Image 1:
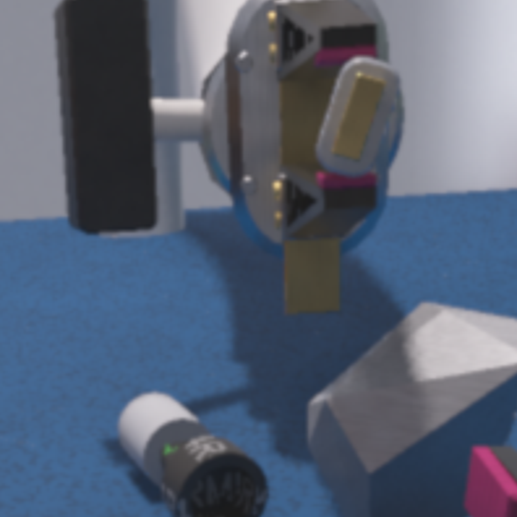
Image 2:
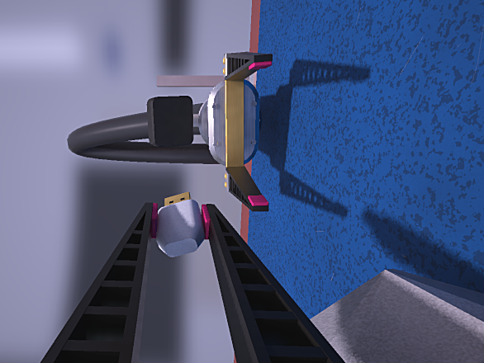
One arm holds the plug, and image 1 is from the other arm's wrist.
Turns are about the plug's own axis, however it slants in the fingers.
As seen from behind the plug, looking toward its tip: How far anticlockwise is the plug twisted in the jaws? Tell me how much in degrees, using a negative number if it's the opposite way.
19
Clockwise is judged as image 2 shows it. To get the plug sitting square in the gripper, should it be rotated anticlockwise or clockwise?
Clockwise
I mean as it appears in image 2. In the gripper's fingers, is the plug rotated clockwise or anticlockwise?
Anticlockwise
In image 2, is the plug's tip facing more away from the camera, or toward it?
Away
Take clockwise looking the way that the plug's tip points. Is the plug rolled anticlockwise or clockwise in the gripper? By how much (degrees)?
Anticlockwise, 19°
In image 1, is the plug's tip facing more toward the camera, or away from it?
Toward
